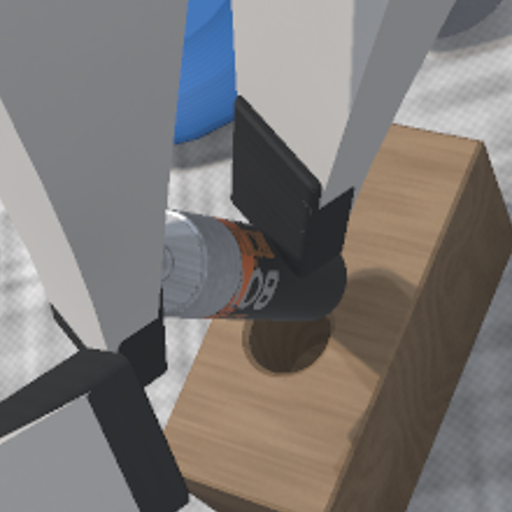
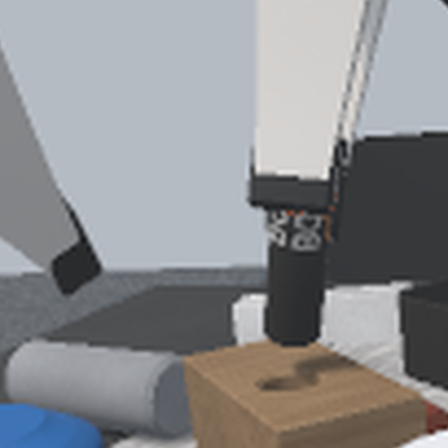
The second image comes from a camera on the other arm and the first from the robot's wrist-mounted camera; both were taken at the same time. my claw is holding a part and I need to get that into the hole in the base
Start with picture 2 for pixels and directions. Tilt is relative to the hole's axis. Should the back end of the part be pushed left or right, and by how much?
Left, 10°
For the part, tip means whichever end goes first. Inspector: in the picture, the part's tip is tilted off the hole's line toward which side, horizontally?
Left
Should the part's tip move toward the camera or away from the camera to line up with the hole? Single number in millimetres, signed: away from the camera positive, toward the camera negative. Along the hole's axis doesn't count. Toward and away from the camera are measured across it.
-8
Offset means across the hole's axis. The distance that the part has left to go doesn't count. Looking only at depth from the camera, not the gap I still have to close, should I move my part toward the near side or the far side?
Toward the near side.
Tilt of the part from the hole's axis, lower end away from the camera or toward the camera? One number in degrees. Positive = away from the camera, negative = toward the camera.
+21
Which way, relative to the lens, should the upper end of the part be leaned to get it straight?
Away from the lens
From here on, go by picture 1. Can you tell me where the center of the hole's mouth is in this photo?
(287, 331)
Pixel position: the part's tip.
(307, 278)
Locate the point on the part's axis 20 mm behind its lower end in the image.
(256, 272)
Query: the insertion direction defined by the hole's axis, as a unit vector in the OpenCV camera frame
[0.36, 0.26, 0.90]
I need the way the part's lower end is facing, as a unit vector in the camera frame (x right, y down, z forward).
[0.45, -0.12, 0.88]
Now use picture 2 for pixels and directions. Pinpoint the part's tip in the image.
(291, 332)
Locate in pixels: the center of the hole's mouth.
(290, 380)
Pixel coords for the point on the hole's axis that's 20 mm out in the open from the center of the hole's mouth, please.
(280, 299)
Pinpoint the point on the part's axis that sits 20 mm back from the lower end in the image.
(298, 262)
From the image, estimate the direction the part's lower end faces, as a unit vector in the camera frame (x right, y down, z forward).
[-0.07, 0.85, 0.52]
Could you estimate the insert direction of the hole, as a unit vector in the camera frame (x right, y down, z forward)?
[0.11, 0.97, 0.20]
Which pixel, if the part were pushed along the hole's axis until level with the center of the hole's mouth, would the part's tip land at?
(296, 370)
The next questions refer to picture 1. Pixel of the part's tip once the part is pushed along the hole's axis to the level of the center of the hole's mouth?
(325, 302)
